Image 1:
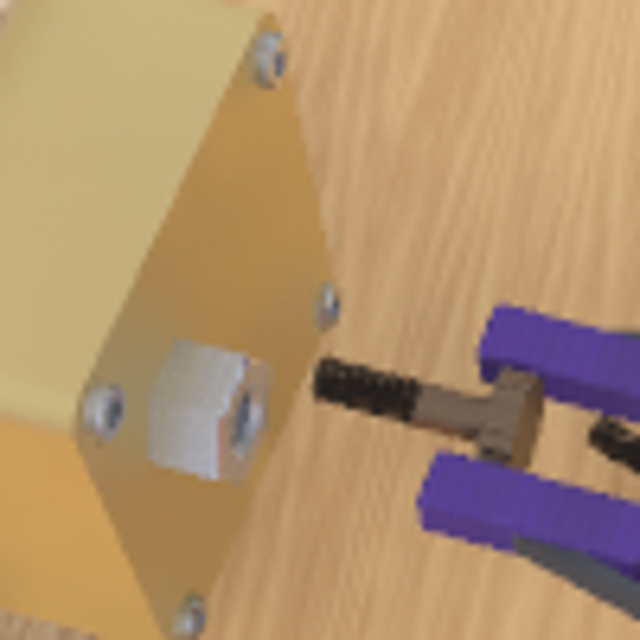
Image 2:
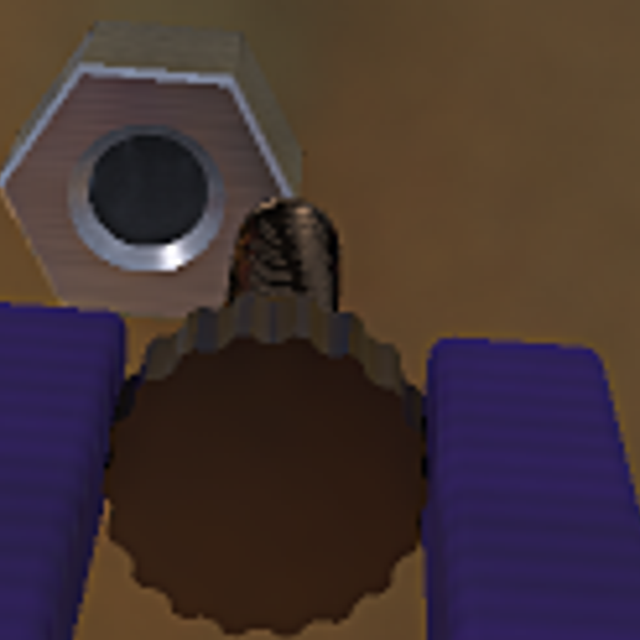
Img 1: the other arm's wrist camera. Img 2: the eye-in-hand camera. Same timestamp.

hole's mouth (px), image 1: (247, 421)
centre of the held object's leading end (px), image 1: (319, 377)
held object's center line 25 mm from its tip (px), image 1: (510, 428)
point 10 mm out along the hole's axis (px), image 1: (323, 442)
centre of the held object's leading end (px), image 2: (287, 245)
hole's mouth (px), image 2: (146, 198)
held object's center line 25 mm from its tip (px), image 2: (268, 463)
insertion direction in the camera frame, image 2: [-0.03, -0.21, 0.98]
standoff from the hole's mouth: 6.5 mm
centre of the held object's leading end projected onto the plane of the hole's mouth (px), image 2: (291, 202)
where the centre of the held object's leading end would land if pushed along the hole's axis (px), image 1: (270, 364)
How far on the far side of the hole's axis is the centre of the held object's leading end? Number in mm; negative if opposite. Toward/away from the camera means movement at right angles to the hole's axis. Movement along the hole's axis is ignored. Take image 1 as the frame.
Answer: 3.8
